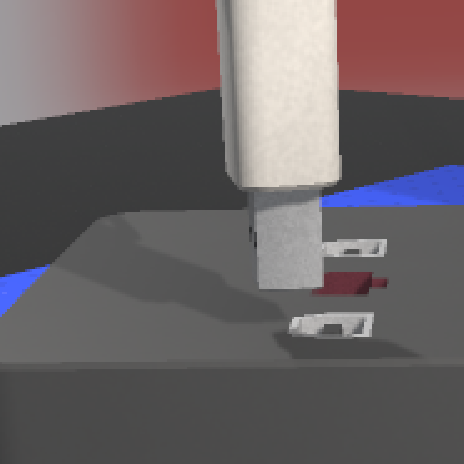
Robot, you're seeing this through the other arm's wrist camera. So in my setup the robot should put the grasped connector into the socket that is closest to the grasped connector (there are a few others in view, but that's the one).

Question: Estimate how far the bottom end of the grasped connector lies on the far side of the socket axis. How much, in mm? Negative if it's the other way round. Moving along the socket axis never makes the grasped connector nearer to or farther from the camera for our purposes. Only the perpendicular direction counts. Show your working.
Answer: Tip at [286, 283], socket at [331, 325]
Gap along the axis ≈ 5.3 mm
Pushed straight in, it lands at [288, 327]
Its miss has a component of 0.6 px nearer to the camera
Scale that way ≈ 2.28 px/mm
Offset = 0.6 / 2.28 = 0.3 mm
=> -0.3
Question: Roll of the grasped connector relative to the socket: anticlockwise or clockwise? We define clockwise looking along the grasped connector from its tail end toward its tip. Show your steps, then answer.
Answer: Across its tip, its midline runs from [255, 285] to [317, 280]
Matched to the socket, that would run from [255, 283] to [317, 282]
So it's rolled about 15° anticlockwise
=> Anticlockwise
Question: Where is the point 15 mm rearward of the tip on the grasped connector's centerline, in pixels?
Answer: [281, 152]
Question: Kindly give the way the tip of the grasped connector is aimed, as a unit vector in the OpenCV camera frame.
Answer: [0.04, 0.91, 0.41]
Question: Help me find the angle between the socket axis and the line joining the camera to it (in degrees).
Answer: 75
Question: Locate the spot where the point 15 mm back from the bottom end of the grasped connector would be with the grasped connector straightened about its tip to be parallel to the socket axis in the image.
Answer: [281, 152]
